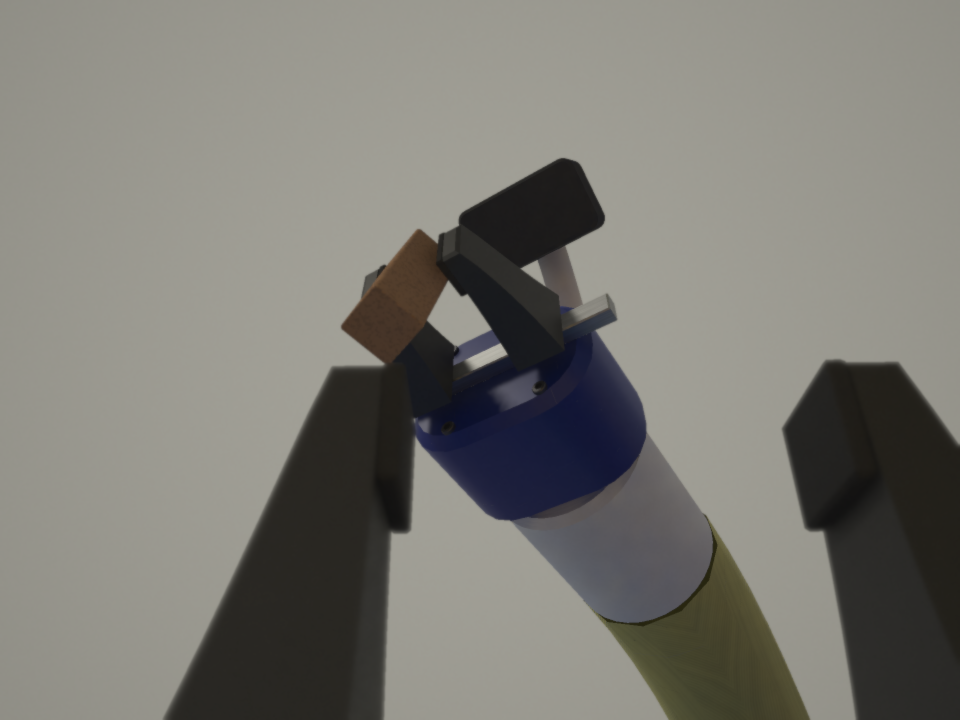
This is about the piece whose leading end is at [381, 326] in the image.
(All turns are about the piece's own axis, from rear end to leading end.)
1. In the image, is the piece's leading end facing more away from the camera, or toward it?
Toward
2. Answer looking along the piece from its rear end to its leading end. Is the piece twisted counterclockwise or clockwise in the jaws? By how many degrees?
Clockwise, 20°
